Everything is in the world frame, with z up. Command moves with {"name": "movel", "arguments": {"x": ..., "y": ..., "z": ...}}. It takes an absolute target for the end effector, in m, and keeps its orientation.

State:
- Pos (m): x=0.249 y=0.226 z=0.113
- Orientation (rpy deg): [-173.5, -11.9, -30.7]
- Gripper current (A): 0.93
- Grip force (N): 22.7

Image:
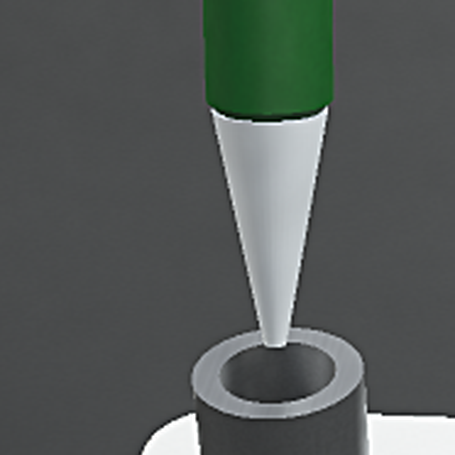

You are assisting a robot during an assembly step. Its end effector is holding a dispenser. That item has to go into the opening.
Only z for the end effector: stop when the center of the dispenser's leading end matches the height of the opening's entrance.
{"name": "movel", "arguments": {"x": 0.249, "y": 0.226, "z": 0.110}}
